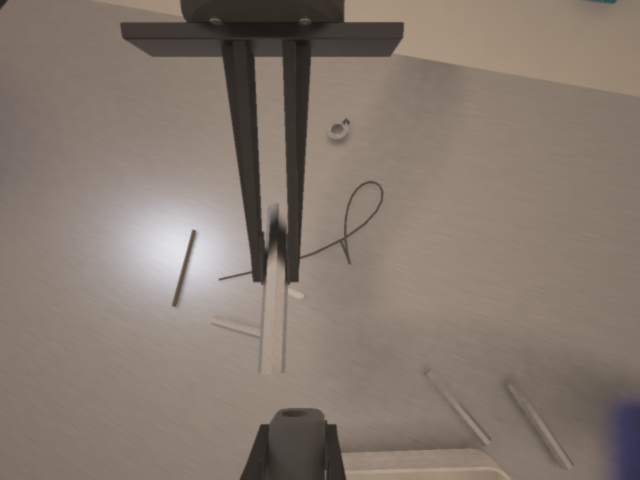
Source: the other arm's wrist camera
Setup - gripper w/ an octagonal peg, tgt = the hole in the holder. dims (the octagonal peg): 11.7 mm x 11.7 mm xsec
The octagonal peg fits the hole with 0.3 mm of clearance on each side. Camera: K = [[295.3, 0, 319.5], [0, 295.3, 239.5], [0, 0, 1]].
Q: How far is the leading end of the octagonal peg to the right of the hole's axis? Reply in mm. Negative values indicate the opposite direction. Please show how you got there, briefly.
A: Leading end at [271, 372], hole at [294, 413]
Gap along the axis ≈ 18.0 mm
Pushed straight in, it lands at [269, 416]
Its miss has a component of 24.9 px left
Scale that way ≈ 2.21 px/mm
Offset = 24.9 / 2.21 = 11.3 mm
Final answer: -11.3
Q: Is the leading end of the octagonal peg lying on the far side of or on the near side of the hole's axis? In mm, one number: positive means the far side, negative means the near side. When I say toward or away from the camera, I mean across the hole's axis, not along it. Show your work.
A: Leading end at [271, 372], hole at [294, 413]
Gap along the axis ≈ 18.0 mm
Pushed straight in, it lands at [269, 416]
Its miss has a component of 2.1 px to the near side
Scale that way ≈ 0.54 px/mm
Offset = 2.1 / 0.54 = 3.9 mm
Final answer: -3.9
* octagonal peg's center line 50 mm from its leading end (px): [276, 267]
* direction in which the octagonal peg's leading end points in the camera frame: [0.00, 0.95, -0.31]
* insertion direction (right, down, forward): [0.00, 0.95, -0.31]
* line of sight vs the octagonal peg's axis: 84°
